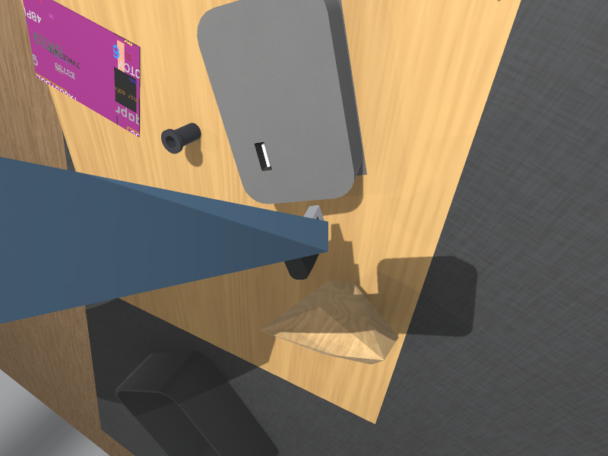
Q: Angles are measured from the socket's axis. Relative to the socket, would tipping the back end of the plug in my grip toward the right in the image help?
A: Yes
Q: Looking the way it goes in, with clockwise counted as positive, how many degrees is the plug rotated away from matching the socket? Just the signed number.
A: -4.7
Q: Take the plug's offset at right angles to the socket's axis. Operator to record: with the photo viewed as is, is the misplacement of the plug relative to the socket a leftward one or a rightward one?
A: Rightward
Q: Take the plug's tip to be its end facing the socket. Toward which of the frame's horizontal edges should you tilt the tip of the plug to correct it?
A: Toward the bottom edge
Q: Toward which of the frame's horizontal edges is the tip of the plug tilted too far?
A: Toward the top edge
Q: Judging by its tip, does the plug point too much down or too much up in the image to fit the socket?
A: up
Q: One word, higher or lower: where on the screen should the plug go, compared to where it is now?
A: higher
